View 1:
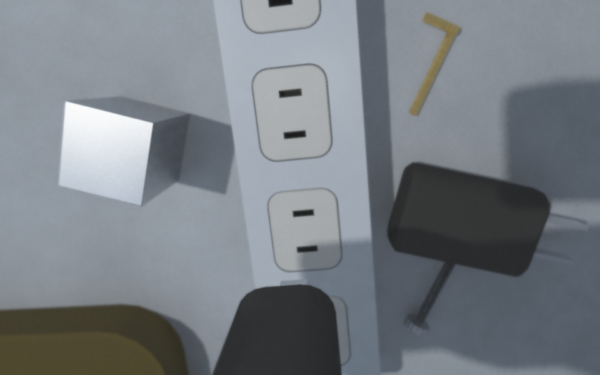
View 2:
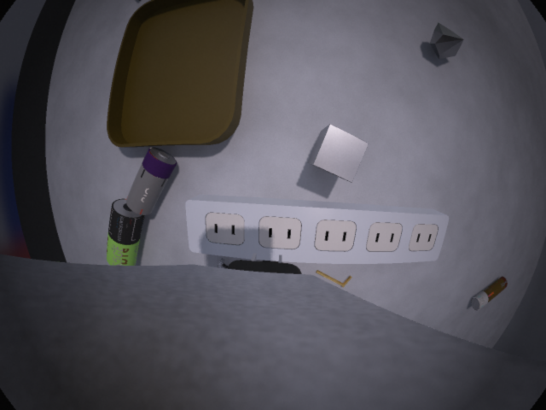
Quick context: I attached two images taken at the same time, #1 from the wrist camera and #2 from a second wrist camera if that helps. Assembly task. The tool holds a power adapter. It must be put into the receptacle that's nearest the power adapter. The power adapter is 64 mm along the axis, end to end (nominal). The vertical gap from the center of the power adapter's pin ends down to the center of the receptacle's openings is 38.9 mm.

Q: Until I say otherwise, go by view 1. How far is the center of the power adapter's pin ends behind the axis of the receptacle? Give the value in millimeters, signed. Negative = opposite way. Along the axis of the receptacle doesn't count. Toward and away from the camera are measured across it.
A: 5
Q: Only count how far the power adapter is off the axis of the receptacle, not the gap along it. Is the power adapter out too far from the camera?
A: Yes
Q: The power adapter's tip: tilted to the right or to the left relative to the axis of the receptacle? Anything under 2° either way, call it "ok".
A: ok
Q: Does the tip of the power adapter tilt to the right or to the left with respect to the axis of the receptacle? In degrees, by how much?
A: 0°
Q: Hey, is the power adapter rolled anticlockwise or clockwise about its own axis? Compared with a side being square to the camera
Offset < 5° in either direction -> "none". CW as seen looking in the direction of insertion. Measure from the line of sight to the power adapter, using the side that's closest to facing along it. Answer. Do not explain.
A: Anticlockwise
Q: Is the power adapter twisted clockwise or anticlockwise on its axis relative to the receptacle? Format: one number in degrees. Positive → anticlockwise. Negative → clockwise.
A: 0
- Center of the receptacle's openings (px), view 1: [305, 231]
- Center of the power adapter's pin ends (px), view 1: [297, 306]
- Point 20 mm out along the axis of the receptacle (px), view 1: [302, 256]
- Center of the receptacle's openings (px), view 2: [279, 233]
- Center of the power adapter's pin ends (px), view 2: [267, 259]
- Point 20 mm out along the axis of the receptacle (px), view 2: [278, 245]
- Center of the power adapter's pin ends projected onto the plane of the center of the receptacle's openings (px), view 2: [273, 231]
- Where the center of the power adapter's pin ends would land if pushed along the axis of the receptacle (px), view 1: [303, 244]
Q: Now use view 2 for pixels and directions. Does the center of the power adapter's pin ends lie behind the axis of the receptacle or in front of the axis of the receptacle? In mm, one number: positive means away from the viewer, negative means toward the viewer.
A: -1
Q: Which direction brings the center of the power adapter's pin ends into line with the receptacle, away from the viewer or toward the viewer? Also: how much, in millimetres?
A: 1 mm away
